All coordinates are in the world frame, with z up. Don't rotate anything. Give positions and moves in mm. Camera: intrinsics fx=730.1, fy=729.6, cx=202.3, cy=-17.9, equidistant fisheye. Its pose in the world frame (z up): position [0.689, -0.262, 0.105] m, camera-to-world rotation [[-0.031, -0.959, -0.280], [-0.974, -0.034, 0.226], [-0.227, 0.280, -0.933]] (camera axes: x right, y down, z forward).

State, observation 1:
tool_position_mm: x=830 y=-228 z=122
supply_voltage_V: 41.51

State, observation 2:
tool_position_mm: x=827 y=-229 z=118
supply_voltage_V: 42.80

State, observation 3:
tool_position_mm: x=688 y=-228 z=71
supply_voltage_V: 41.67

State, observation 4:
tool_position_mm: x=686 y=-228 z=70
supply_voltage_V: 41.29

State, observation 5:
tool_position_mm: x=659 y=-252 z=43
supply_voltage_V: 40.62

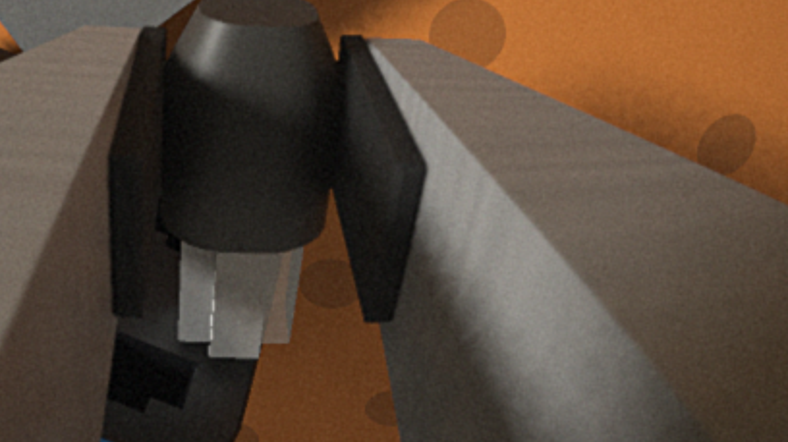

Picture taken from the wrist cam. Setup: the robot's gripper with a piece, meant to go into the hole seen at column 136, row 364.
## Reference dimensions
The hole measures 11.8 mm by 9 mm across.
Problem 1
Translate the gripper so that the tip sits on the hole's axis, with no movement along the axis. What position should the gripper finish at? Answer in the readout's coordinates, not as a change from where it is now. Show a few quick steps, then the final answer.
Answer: Now at x=659 y=-252 z=43
Move by x=3 y=8 z=9
x: 659 + 3 = 662
y: -252 + 8 = -244
z: 43 + 9 = 52
=> x=662 y=-244 z=52
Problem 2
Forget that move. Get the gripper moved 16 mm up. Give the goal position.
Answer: x=659 y=-252 z=59
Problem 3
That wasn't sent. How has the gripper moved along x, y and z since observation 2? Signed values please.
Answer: x=-168 y=-23 z=-75
